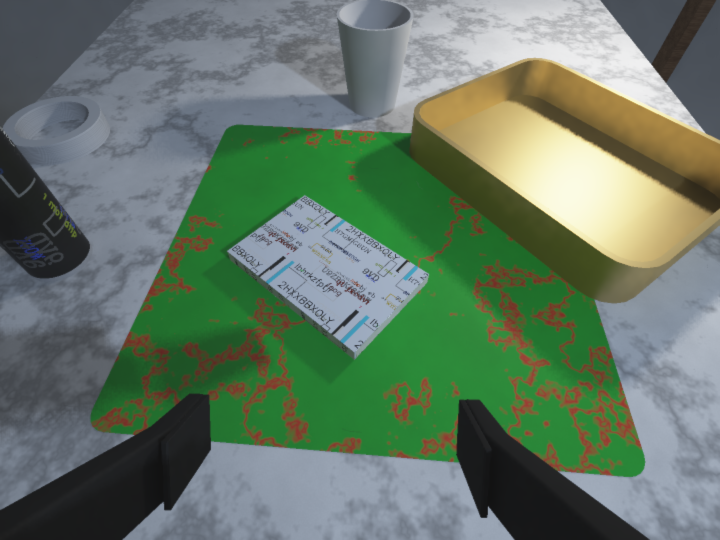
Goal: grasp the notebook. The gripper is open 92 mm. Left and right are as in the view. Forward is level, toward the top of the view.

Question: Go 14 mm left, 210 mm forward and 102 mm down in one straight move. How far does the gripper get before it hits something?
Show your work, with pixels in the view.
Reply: Path of the gripper's tip: (333, 424) to (332, 216)
Height above the table: 134 mm to 32 mm
Nothing is in the way.
Answer: All the way
